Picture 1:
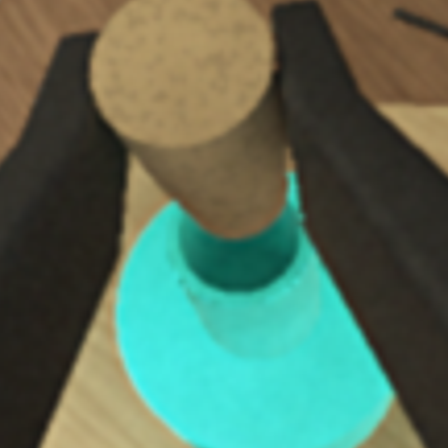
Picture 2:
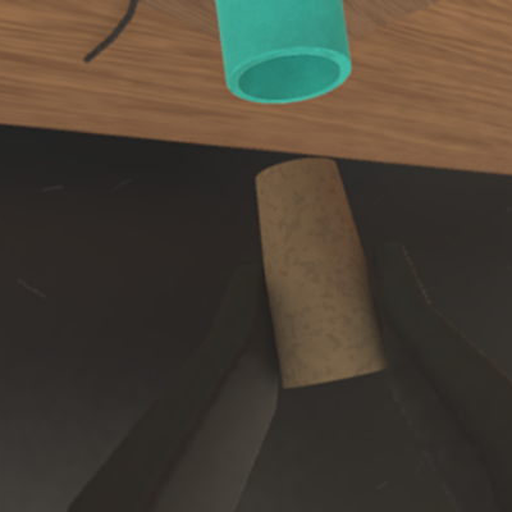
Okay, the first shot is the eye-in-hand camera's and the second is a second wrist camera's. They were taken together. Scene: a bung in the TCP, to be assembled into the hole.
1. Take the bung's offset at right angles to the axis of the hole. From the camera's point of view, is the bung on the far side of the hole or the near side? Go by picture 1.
The far side
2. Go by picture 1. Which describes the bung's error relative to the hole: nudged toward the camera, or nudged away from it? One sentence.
It's nudged away from the camera.
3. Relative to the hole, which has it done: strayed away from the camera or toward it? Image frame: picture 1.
away
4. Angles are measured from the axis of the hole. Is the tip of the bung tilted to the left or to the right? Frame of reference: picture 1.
The tip is tilted to the right.
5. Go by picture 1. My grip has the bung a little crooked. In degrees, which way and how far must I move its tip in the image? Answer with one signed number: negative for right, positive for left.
3°
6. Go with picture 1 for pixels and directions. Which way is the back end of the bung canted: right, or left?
It's canted left.
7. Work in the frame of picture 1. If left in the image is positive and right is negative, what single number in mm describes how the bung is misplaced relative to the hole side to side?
-1.6 mm
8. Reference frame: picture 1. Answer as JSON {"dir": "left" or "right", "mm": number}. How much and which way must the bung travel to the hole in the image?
{"dir": "left", "mm": 1.6}
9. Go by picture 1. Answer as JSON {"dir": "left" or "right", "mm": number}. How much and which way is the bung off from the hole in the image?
{"dir": "right", "mm": 1.6}
